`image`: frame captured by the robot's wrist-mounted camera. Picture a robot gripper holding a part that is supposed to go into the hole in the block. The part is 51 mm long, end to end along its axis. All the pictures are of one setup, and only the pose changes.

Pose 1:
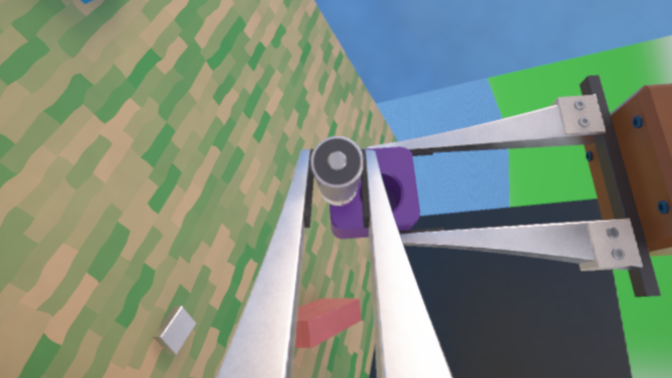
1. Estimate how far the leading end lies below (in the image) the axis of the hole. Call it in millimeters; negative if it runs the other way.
0.5

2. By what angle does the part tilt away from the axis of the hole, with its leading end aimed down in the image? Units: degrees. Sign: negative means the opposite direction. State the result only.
-7

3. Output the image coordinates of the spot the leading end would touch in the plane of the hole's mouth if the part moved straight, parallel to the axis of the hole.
(338, 194)

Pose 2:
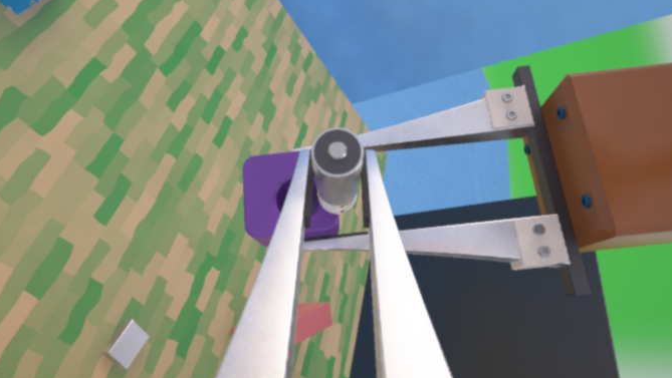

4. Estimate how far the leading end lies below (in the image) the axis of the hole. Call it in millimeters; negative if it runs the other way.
0.4

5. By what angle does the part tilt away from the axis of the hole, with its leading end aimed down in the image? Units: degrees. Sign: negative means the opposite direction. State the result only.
0

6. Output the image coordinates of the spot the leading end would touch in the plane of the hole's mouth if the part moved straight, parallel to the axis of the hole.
(337, 199)

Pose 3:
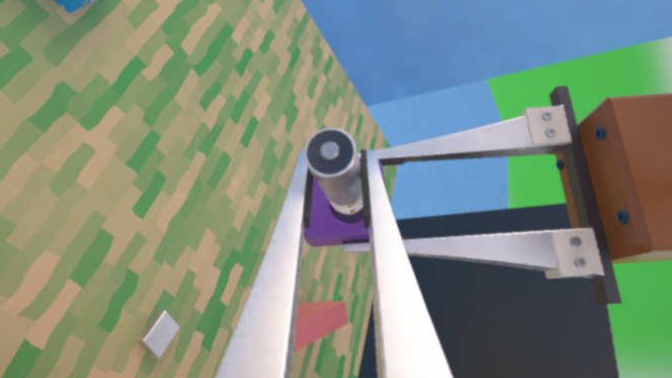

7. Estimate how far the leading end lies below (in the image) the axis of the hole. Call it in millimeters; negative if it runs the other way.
1.4

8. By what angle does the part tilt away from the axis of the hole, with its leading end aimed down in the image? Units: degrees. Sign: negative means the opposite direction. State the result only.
0

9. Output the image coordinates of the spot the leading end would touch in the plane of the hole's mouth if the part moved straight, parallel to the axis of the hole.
(347, 205)

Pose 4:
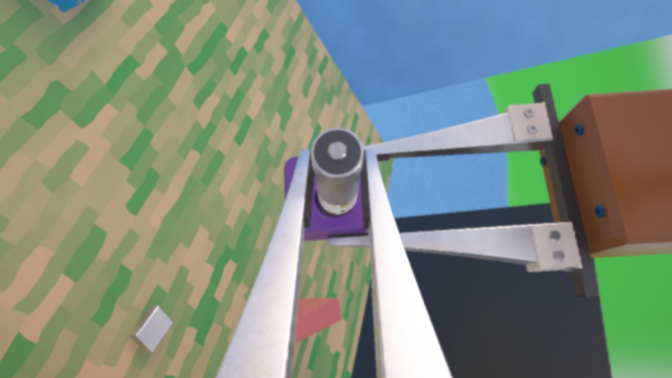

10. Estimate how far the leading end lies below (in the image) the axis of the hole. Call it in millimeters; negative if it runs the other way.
4.2

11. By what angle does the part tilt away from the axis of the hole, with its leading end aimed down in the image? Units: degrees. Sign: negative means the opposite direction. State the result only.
0

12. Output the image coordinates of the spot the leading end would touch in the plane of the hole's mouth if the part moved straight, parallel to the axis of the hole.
(337, 207)
